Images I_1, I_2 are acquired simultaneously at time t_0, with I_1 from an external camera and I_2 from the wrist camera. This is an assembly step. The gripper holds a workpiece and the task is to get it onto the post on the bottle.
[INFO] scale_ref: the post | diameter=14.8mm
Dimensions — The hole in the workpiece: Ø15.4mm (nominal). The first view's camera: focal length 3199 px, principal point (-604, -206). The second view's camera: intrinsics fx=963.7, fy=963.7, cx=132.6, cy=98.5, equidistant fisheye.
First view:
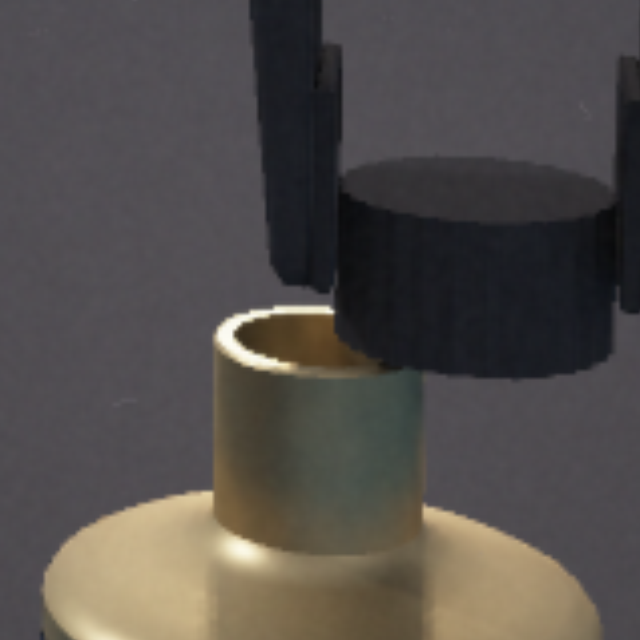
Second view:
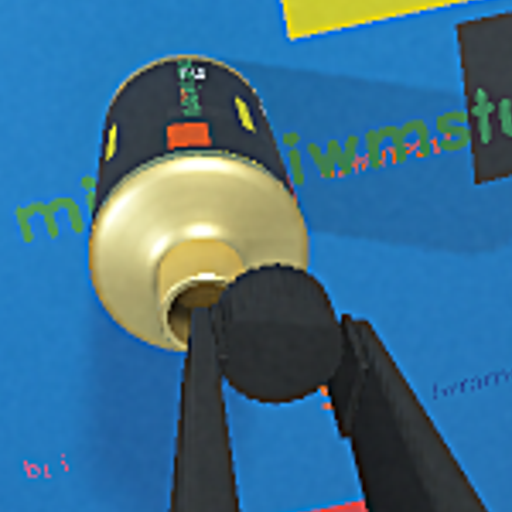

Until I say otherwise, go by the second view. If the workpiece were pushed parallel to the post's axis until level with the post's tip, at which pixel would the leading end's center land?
(272, 315)
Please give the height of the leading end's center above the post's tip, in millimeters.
0.5 mm
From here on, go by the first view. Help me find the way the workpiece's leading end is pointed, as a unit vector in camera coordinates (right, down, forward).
[0.02, 0.99, 0.13]
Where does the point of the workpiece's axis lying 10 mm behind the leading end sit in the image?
(475, 202)
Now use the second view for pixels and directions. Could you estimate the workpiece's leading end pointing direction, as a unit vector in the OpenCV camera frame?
[0.01, -0.27, 0.96]
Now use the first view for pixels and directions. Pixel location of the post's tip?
(319, 339)
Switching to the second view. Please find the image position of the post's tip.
(205, 316)
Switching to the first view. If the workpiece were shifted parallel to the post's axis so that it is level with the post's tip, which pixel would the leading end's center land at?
(472, 344)
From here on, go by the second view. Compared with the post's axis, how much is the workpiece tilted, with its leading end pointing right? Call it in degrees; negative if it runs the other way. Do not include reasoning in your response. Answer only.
-1
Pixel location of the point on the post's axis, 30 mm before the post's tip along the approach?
(217, 430)
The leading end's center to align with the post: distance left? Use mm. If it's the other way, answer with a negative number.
10.4
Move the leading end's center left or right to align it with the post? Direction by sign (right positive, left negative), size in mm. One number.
-10.4
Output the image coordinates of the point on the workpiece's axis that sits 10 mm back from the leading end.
(280, 348)
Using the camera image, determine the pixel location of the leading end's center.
(272, 316)
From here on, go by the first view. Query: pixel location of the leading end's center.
(472, 338)
